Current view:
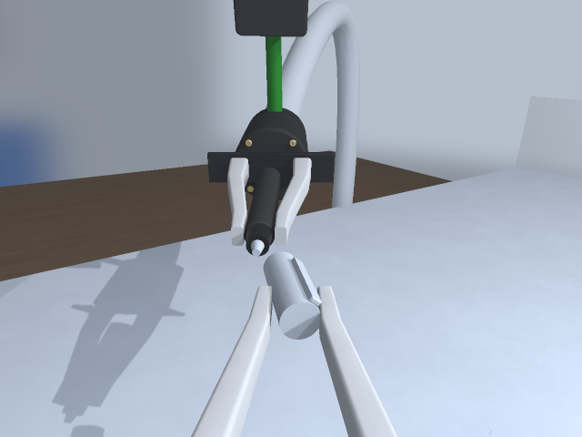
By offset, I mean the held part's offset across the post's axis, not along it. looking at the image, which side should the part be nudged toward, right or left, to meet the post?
left

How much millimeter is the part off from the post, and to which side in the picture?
12.5 mm to the right

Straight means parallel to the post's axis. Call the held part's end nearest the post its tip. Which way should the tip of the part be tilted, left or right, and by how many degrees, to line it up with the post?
Right, 10.9 degrees

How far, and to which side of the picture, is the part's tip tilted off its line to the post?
10.9° to the left

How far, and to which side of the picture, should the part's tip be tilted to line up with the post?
10.9° to the right

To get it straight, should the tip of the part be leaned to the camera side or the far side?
Lean it 4.6° to the camera side.

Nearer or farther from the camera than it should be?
farther

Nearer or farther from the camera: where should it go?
nearer

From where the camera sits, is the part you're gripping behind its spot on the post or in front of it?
Behind
